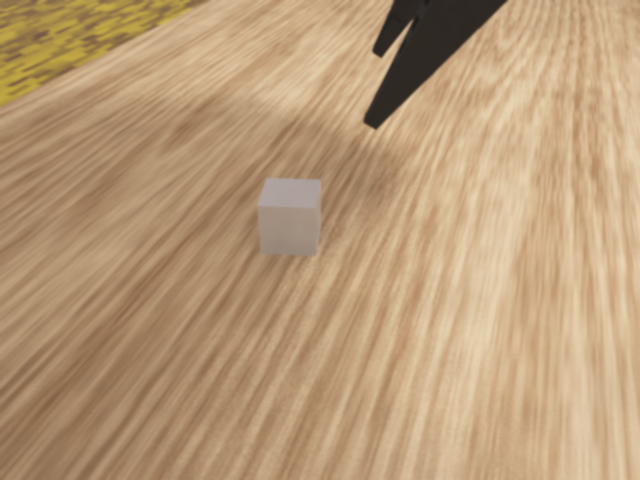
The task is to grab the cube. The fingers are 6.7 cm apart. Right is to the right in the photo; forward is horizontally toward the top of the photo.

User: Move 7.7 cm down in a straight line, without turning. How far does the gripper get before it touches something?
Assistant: About 6.8 cm
